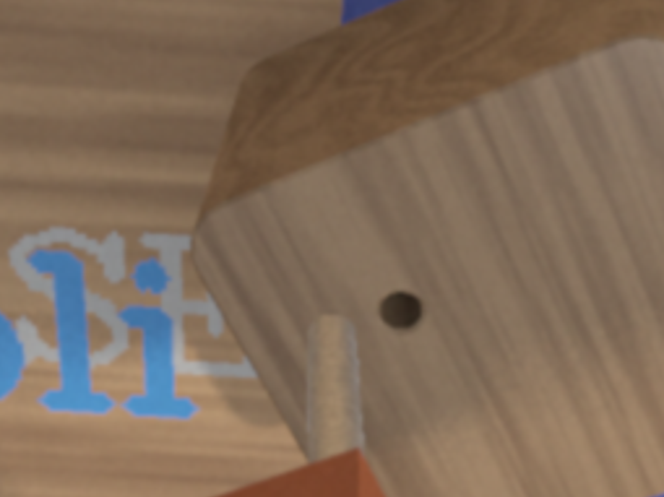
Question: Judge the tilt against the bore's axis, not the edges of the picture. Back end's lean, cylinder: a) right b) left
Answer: a
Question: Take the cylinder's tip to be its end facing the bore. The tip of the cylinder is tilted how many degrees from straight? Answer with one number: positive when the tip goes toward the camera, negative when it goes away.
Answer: -2°
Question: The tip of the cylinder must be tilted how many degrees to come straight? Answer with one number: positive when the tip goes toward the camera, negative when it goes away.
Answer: +2°
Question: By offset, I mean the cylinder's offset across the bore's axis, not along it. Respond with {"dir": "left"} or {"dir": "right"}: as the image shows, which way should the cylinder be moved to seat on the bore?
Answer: {"dir": "right"}
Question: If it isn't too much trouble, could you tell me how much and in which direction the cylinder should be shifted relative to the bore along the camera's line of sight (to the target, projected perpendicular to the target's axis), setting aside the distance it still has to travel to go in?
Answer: 11 mm away from the camera
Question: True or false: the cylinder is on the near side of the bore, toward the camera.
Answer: True
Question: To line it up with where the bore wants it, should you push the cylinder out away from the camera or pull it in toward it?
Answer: Push out
